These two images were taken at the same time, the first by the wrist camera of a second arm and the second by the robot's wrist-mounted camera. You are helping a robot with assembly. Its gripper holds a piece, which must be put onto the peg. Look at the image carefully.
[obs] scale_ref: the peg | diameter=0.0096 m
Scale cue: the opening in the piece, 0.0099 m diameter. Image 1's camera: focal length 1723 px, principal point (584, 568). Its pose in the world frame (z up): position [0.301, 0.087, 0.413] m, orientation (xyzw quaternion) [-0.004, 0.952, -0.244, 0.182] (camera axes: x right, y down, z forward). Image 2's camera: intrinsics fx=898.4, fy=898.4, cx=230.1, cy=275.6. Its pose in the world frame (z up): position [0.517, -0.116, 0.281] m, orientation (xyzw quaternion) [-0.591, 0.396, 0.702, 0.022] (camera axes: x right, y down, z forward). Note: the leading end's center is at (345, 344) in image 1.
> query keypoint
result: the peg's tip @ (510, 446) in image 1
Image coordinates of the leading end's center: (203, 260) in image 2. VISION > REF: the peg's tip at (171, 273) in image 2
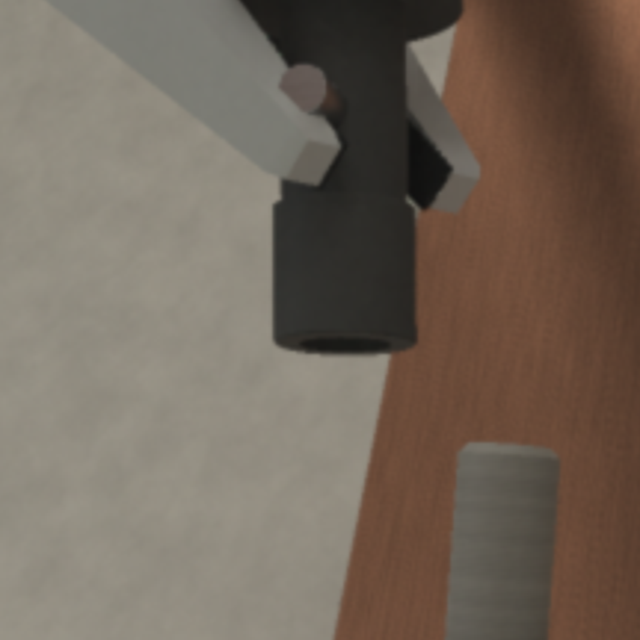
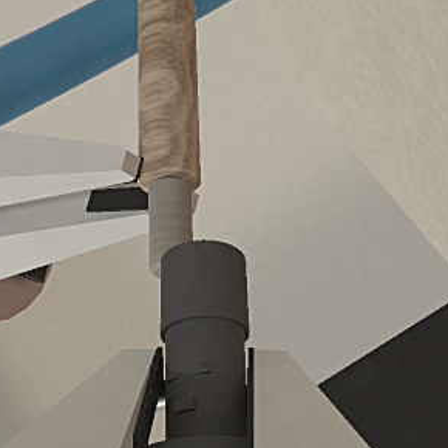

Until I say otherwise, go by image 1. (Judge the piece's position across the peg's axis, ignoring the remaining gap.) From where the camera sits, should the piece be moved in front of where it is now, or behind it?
in front
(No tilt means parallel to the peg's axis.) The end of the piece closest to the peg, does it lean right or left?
It leans right.
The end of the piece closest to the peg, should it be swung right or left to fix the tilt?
It should be swung left.
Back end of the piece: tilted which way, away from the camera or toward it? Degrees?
Away from the camera, 4°
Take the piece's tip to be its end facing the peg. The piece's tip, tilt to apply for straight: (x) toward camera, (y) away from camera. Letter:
y
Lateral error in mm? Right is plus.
-17 mm
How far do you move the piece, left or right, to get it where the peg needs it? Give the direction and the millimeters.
17 mm right
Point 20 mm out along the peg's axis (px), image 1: (525, 232)
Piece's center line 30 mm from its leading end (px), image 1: (343, 70)
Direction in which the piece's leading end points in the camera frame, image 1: [0.01, 1.00, -0.04]
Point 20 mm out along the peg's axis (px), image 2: (173, 362)
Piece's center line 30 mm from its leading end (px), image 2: (207, 420)
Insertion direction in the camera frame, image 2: [-0.04, -0.92, 0.39]
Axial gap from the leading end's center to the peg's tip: 11 mm
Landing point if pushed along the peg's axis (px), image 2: (201, 207)
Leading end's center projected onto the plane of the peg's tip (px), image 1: (338, 444)
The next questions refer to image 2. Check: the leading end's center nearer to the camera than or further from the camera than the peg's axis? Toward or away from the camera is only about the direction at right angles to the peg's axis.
Nearer
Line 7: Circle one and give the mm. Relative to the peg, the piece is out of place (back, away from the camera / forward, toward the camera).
Forward, toward the camera, 31 mm
